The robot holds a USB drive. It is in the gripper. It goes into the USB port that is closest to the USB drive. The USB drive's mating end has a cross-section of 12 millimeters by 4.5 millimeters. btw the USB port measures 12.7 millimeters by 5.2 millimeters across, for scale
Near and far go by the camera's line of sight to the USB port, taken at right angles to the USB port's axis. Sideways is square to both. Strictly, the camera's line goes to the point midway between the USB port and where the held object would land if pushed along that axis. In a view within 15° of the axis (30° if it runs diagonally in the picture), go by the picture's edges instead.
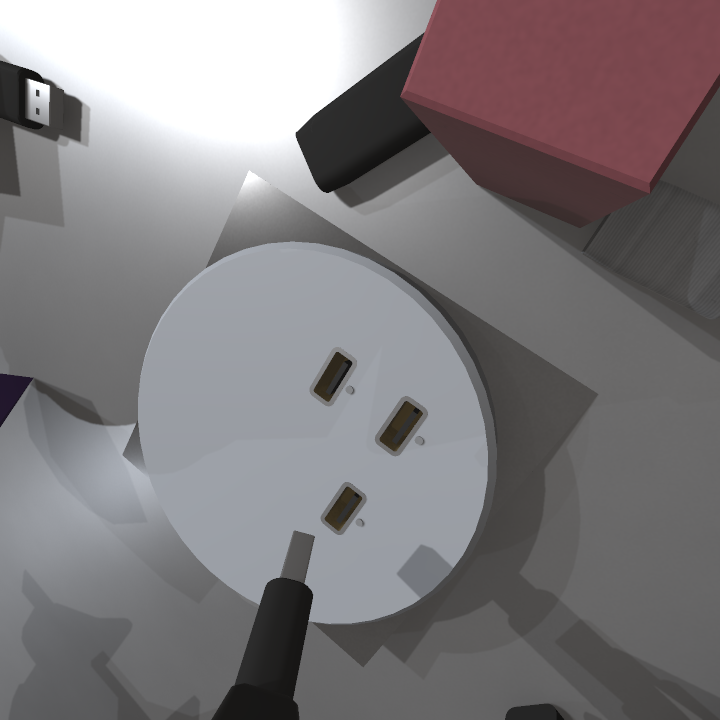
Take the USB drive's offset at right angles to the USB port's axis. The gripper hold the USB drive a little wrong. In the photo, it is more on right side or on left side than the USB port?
Left side
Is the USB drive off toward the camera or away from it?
toward
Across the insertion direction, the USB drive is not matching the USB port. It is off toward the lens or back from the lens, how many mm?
Toward the lens, 1.8 mm.
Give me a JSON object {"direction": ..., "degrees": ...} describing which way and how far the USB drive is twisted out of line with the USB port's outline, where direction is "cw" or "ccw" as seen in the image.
{"direction": "ccw", "degrees": 13}
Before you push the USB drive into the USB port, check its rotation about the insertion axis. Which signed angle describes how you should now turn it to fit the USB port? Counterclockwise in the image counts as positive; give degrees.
-13°
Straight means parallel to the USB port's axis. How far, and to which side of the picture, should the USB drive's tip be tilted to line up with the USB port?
21° to the right
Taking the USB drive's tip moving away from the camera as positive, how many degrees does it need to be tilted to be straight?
7°
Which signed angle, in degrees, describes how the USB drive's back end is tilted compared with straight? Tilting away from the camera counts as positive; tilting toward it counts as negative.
+7°
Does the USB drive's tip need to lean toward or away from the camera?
It needs to lean away from the camera.
